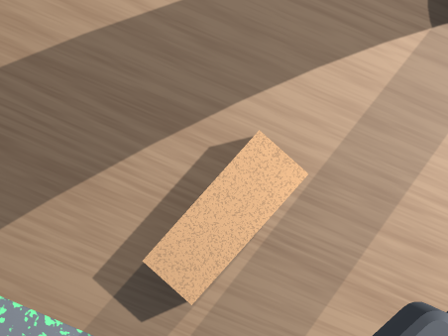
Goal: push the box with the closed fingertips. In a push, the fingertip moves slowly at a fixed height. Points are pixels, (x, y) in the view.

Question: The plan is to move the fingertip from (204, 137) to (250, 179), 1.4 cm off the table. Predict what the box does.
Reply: It slides, and turns clockwise by about 20° (seen from above).
